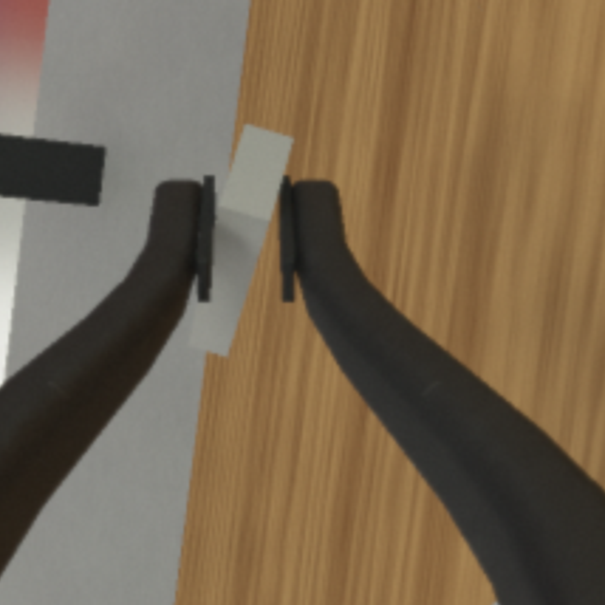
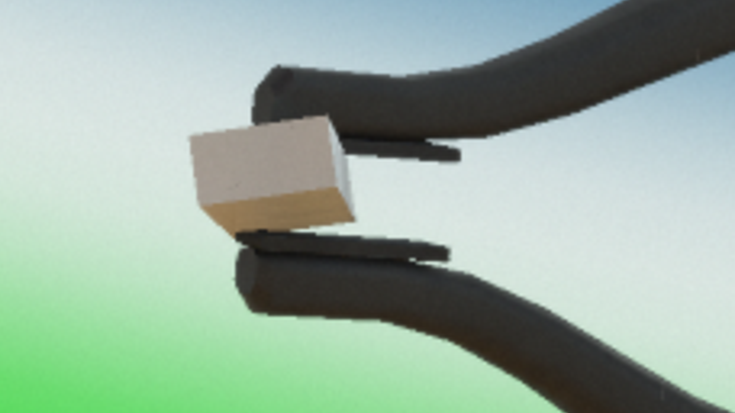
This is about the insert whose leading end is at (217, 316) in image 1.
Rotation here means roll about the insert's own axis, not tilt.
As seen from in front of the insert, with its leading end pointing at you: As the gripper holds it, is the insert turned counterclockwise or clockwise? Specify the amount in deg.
Counterclockwise, 15°
